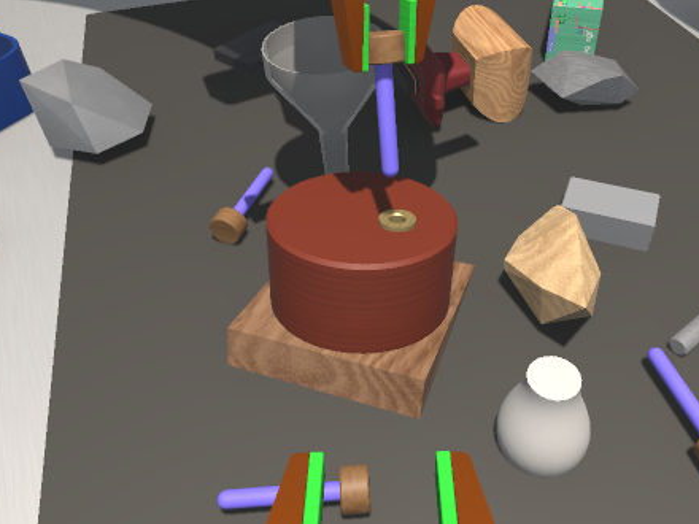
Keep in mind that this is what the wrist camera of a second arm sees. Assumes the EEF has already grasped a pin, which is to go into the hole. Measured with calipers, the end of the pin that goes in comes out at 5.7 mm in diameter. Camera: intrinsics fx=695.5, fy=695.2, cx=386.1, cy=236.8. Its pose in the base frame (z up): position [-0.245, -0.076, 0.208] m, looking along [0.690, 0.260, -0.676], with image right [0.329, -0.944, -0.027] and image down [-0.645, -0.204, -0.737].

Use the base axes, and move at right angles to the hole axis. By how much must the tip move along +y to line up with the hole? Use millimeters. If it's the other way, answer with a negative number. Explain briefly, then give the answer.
Move right ≈ 3.0 mm, along [0.29, -0.96, -0.06]
Move to the far side ≈ 6.2 mm, along [0.94, 0.30, -0.19]
y: 3.0 × -0.96 + 6.2 × 0.3 = -1.0 mm
So: -1.0
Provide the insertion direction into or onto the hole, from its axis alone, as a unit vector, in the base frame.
[-0.20, 0.00, -0.98]
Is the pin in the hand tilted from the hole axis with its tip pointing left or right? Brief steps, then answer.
Tip at (390,176)
30 mm back along its center line: (384,86)
If it were straight, that would be at (394,90)
The difference has a component of 10.9 px left
At about 3.19 px/mm, that's 10.9 / 3.19 = 3.4 mm
Its tail end leans asin(3.4 / 30) = 7° that way, so its tip points right
So: Right
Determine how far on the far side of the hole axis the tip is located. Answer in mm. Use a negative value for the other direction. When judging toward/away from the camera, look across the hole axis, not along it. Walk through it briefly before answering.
Tip at (390,176), hole at (397,218)
Gap along the axis ≈ 19.5 mm
Pushed straight in, it lands at (388,226)
Its miss has a component of 9.0 px to the near side
Scale that way ≈ 1.44 px/mm
Offset = 9.0 / 1.44 = 6.2 mm
So: -6.2
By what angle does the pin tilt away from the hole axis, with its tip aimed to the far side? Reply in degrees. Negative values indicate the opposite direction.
-10
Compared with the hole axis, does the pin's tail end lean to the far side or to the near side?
Far side
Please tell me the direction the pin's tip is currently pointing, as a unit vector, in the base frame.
[-0.32, -0.16, -0.93]
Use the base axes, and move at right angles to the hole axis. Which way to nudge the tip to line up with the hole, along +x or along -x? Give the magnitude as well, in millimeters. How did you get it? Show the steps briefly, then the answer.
Move right ≈ 3.0 mm, along [0.29, -0.96, -0.06]
Move to the far side ≈ 6.2 mm, along [0.94, 0.30, -0.19]
x: 3.0 × 0.29 + 6.2 × 0.94 = 6.7 mm
So: 6.7 mm +x
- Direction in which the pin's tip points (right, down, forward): [0.07, 0.93, 0.37]
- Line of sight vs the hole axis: 60°
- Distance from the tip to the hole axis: 6.9 mm
